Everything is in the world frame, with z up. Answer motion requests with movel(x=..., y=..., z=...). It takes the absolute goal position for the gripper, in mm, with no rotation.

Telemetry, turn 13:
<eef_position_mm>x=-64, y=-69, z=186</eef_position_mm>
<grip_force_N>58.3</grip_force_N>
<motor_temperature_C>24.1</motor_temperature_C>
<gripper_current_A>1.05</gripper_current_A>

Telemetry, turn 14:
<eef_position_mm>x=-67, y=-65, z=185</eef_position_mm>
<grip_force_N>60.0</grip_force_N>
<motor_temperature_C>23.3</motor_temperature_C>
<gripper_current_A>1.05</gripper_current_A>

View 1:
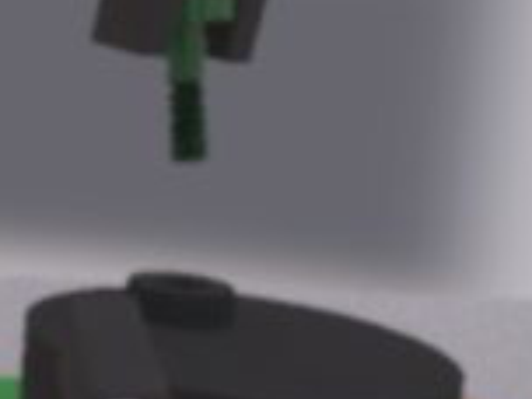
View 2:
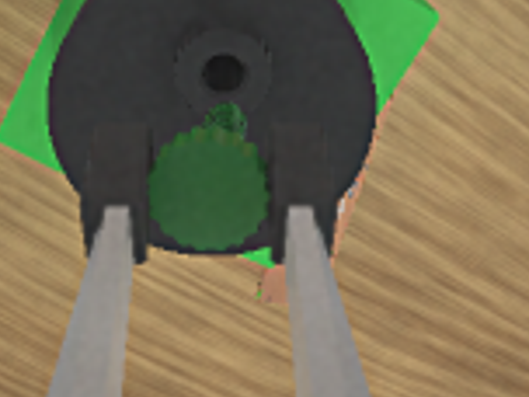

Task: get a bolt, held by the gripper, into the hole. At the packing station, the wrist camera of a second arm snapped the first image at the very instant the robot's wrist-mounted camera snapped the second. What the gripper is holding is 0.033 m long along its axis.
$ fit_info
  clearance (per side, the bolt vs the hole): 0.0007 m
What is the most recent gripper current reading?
1.05 A
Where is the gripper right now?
x=-67, y=-65, z=185
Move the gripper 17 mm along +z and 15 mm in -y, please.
movel(x=-67, y=-80, z=202)
